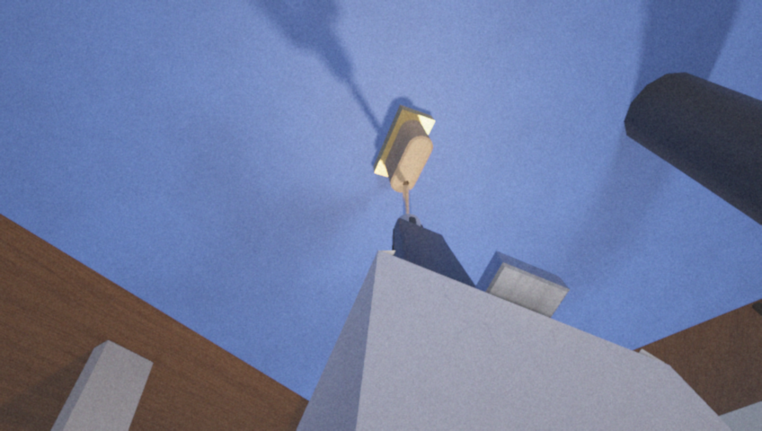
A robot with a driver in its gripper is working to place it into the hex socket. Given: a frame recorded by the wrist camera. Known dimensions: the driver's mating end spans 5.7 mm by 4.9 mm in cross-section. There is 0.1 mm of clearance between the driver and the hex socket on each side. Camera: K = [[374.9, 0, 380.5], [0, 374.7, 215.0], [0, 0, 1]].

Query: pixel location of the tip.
[405, 187]
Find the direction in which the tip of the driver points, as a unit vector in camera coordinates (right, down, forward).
[0.05, -0.33, 0.94]
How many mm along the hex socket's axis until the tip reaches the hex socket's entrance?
8 mm
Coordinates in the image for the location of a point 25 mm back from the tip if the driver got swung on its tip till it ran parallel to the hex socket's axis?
[412, 205]
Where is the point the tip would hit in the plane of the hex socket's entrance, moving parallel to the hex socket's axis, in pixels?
[404, 182]
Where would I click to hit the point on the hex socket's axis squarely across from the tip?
[407, 188]
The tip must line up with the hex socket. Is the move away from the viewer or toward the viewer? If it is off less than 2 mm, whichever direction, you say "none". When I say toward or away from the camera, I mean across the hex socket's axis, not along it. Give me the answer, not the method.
none
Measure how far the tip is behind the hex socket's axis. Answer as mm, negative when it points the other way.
-1
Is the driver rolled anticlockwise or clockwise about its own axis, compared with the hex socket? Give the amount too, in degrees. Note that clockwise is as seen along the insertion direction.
Hard to tell from this view: somewhere between 28° clockwise and 13° anticlockwise. A closer look or another angle would help.
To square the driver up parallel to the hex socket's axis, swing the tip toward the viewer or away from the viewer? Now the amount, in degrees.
20° toward
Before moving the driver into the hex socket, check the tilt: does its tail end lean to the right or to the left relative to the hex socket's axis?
left
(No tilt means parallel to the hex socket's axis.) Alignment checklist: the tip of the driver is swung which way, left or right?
right
